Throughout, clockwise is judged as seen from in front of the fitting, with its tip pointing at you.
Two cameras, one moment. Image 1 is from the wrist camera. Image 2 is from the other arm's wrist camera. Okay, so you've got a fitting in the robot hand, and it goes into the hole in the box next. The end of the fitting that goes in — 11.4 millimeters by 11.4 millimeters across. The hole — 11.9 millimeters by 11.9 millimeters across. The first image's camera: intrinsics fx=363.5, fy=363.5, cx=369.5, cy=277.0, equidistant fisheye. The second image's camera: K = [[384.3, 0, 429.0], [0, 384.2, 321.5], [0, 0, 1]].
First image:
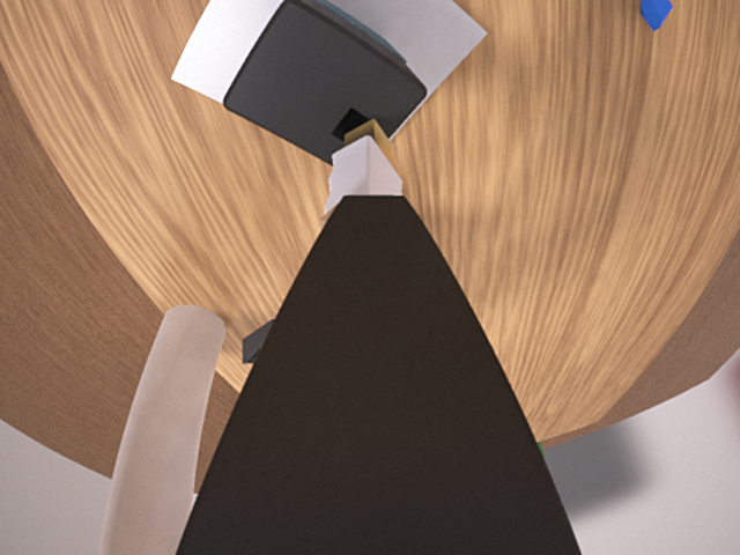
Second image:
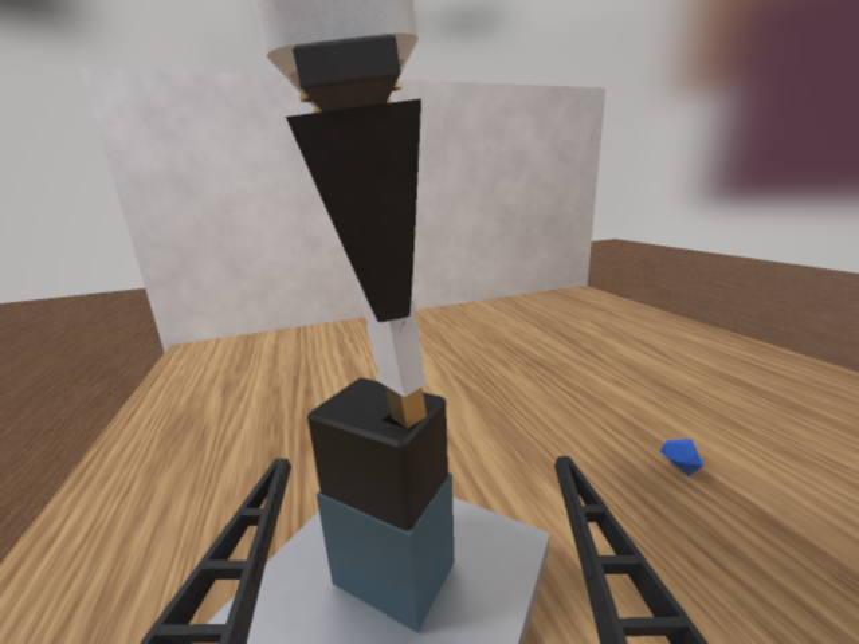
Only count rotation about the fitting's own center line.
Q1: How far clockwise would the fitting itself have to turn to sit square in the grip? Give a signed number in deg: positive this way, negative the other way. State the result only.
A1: -32
